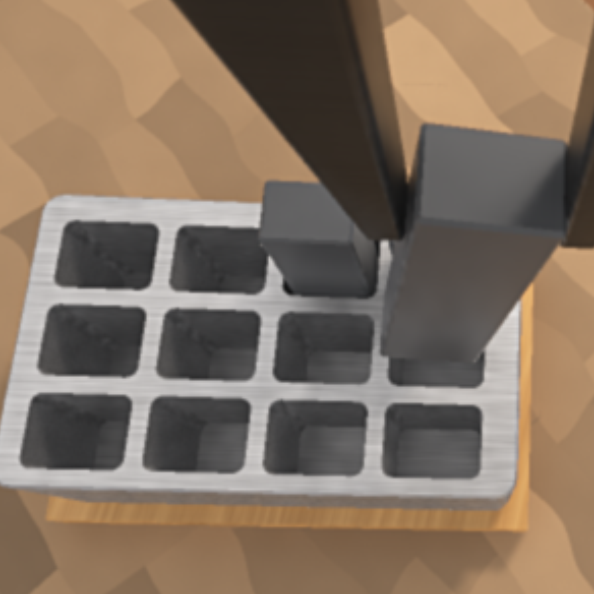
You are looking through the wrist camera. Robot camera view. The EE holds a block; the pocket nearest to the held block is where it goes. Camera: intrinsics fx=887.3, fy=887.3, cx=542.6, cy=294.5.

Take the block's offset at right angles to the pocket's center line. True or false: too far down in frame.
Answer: True

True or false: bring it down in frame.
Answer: False

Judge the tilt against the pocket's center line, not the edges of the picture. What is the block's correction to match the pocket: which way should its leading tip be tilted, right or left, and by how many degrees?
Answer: Right, 9 degrees
